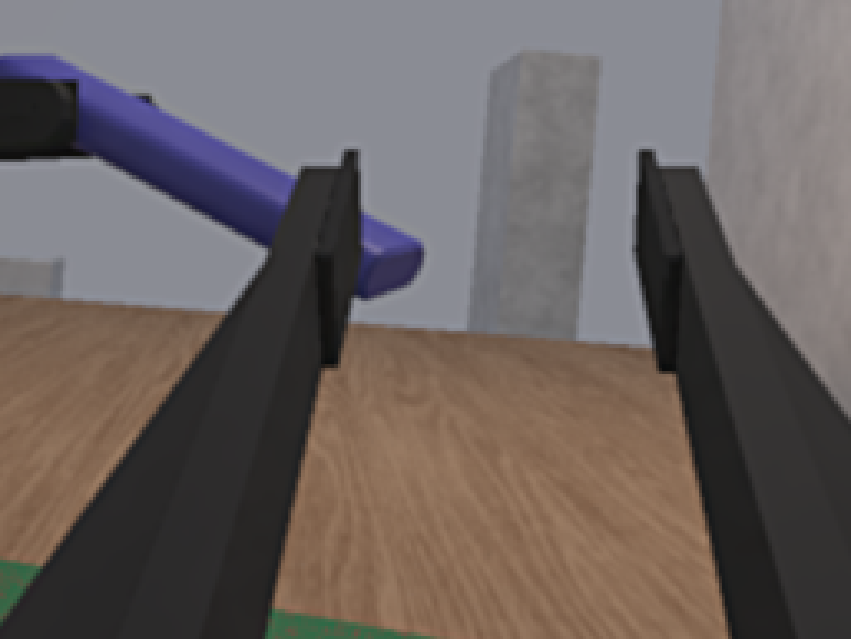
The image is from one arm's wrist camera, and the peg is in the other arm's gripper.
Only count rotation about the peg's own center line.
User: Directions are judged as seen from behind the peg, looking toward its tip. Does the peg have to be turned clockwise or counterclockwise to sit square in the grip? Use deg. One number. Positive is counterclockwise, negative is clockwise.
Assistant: +9
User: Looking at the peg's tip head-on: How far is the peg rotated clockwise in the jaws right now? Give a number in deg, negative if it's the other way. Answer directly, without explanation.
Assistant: -9
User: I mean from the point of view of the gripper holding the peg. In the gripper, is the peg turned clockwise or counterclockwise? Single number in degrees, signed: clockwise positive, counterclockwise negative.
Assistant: +9
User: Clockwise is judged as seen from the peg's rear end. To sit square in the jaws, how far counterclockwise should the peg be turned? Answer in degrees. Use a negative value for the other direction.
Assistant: +9
